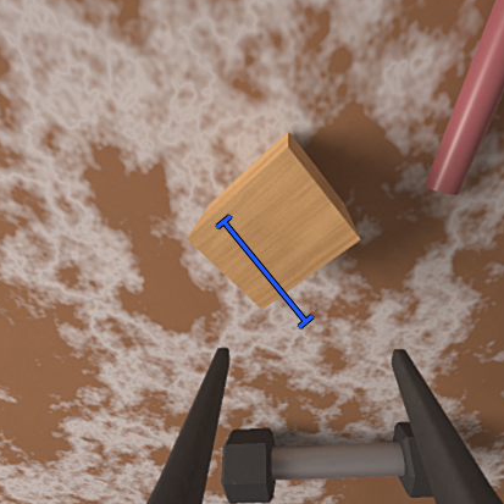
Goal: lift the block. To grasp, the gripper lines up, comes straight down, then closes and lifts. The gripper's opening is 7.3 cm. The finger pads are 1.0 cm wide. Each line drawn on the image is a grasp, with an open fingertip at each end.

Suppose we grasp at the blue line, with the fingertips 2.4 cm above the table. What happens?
A finger hits the block on the way in.
